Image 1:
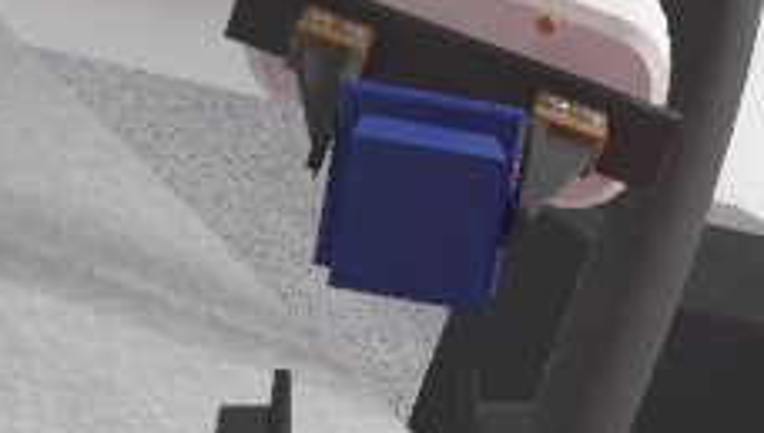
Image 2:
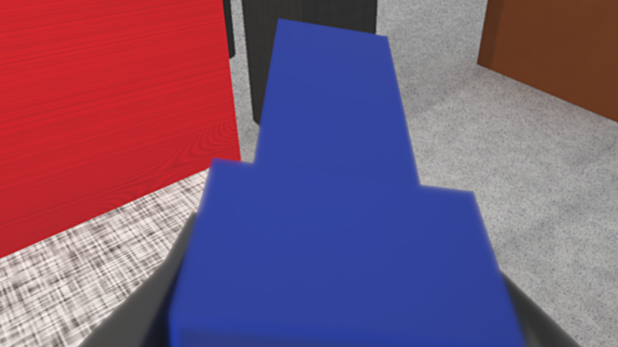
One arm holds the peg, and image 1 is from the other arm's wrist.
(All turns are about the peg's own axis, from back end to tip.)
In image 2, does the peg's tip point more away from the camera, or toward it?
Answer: away
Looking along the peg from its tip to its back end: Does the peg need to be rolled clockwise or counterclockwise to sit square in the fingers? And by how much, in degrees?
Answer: 10.4° clockwise
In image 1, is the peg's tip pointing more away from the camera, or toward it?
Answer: toward
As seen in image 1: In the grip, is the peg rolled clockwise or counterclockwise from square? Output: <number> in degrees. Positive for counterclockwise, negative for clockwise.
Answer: 10.4
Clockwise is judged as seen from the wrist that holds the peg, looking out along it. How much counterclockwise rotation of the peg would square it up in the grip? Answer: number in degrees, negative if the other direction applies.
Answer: 10.4
